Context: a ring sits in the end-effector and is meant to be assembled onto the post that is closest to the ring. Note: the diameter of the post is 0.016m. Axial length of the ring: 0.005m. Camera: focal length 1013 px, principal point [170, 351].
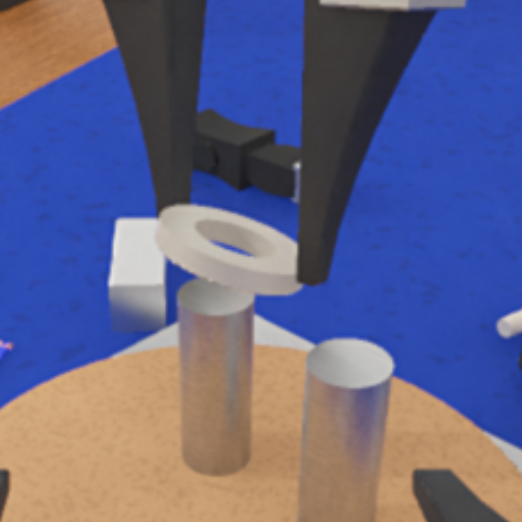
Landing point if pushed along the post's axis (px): [228, 284]
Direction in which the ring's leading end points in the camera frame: [-0.29, 0.86, 0.42]
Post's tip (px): [216, 294]
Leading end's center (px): [228, 259]
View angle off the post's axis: 59°
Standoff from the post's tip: 6 mm

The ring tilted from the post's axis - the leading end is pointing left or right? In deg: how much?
18° left

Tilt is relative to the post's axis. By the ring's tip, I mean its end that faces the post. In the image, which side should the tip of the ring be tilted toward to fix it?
Right

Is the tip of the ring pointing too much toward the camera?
Yes

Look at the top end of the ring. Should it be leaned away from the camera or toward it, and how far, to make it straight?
Toward the camera, 9 degrees

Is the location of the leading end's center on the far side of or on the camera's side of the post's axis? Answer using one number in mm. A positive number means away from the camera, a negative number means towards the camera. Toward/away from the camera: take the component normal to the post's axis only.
+4

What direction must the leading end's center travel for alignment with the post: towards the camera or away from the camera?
Towards
